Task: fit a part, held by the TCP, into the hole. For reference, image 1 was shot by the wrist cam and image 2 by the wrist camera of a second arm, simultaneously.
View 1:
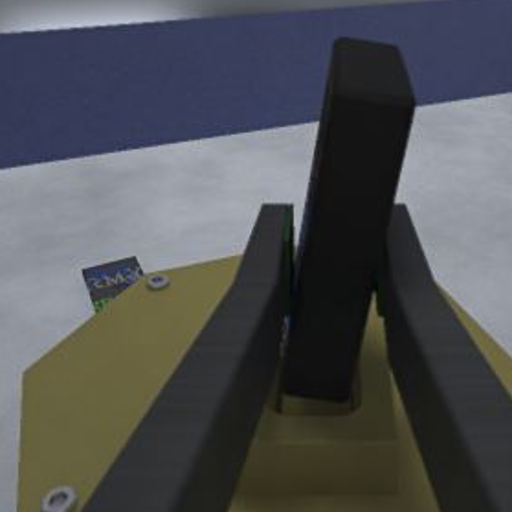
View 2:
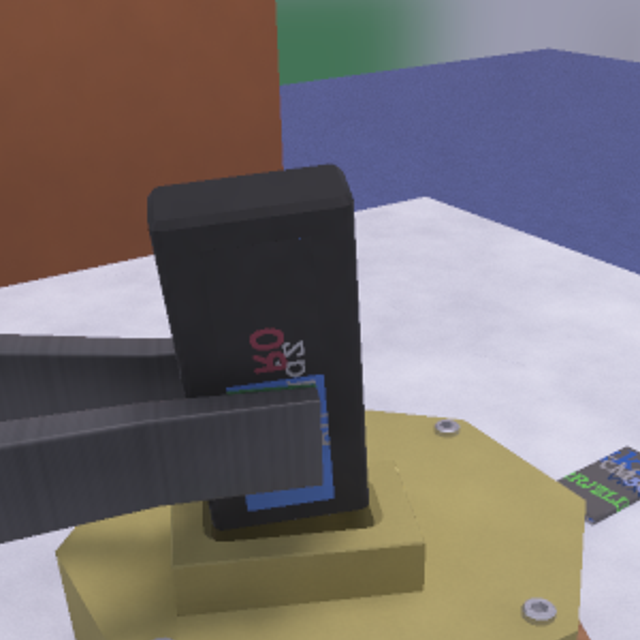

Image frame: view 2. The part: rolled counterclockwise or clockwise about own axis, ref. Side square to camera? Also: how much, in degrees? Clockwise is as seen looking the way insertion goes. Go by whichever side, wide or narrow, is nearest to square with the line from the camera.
1.3 degrees counterclockwise
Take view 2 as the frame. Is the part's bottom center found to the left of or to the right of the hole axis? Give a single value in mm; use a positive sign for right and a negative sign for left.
-0.4
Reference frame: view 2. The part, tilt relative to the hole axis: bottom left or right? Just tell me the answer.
Right
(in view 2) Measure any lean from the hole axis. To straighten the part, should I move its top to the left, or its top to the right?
Top to the right
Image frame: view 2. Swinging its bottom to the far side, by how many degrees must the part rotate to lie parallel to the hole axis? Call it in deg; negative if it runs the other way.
-9.8
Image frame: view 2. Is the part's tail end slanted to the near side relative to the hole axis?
Yes
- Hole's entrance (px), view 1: [316, 353]
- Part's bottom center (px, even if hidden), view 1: [315, 346]
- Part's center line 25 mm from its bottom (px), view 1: [335, 245]
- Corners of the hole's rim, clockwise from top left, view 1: [285, 308], [350, 308], [353, 409], [274, 409]
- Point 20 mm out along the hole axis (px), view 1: [315, 269]
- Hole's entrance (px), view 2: [291, 508]
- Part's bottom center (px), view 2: [289, 499]
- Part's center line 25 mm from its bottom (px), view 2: [275, 397]
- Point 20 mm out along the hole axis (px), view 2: [286, 418]
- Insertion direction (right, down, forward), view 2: [0.02, 0.83, 0.56]
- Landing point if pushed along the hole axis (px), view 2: [289, 508]
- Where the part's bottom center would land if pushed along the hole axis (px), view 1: [315, 354]
